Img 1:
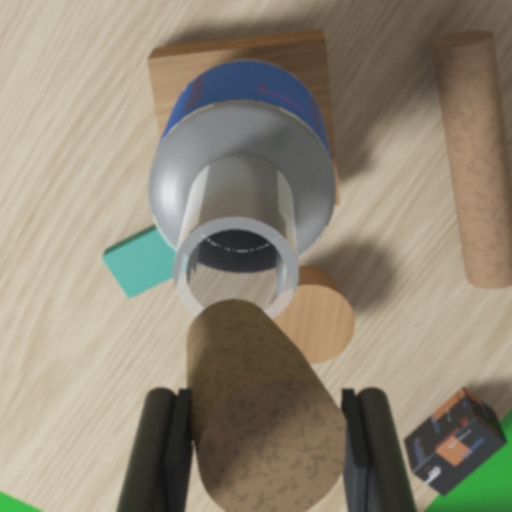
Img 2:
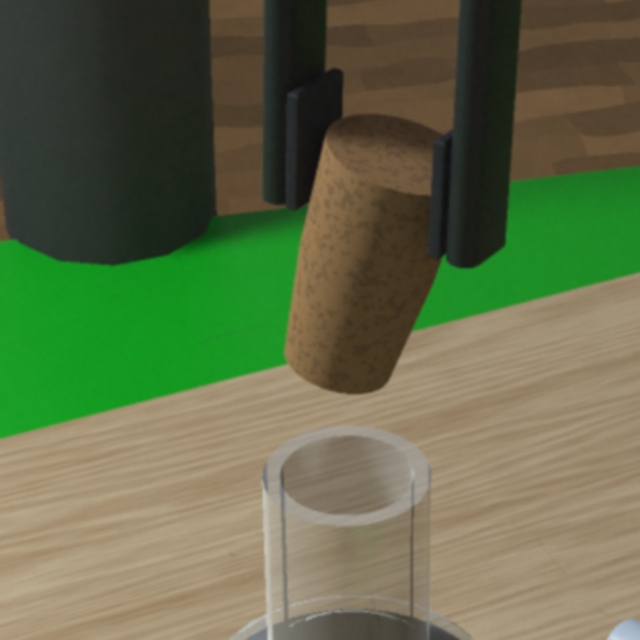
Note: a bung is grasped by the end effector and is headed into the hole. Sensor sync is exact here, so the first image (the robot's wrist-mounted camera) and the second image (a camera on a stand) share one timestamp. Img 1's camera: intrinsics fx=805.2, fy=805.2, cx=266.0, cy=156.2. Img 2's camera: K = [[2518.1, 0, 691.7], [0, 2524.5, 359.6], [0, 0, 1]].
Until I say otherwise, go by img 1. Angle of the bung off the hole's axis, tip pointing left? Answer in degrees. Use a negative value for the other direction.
11

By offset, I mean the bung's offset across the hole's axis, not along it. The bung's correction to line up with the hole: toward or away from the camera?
Toward

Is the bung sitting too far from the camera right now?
Yes

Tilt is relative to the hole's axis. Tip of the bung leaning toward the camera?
No

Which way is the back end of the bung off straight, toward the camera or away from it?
Toward the camera, by 9°.
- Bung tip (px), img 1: [230, 341]
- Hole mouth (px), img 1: [235, 274]
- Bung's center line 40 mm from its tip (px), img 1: [270, 441]
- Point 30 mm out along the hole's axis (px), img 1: [230, 342]
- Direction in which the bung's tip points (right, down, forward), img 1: [-0.21, -0.19, 0.96]
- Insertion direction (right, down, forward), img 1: [0.00, -0.33, 0.94]
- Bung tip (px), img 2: [337, 361]
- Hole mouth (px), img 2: [347, 474]
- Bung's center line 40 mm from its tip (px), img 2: [395, 169]
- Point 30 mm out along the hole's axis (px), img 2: [345, 336]
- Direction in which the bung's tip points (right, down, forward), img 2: [-0.31, 0.80, 0.51]
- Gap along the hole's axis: 25.9 mm
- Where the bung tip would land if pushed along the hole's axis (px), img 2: [339, 480]
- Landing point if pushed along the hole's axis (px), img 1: [235, 282]

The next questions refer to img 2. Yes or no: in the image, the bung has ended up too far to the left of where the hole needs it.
Yes

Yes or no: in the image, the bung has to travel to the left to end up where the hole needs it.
No
